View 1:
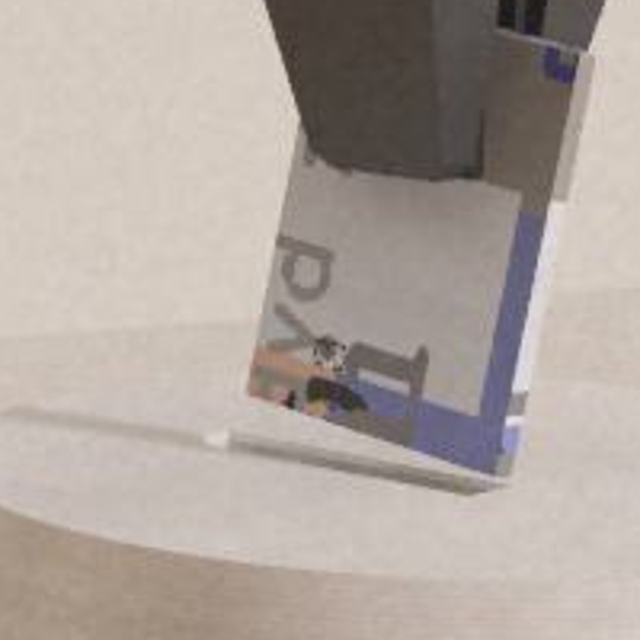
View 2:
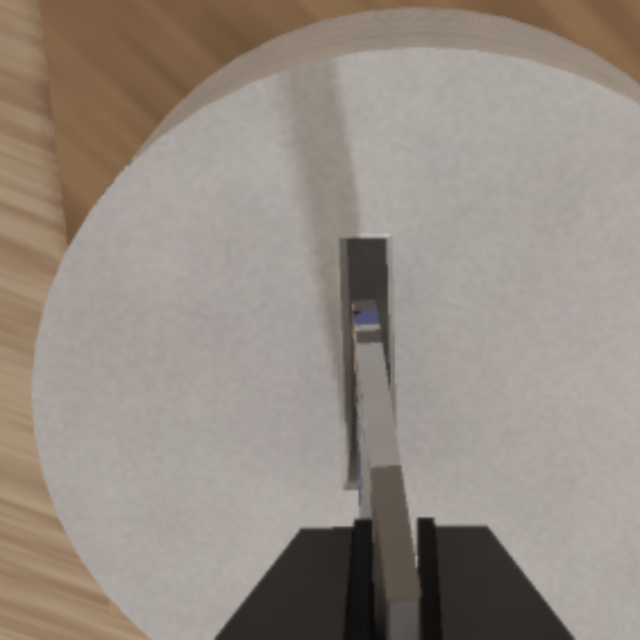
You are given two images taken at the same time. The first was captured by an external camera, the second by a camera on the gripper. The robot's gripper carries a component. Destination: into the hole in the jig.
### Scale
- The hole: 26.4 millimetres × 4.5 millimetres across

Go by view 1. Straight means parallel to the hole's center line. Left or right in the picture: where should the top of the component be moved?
Left

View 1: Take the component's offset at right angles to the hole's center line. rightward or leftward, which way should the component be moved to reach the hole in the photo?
leftward

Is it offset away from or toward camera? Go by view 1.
Toward
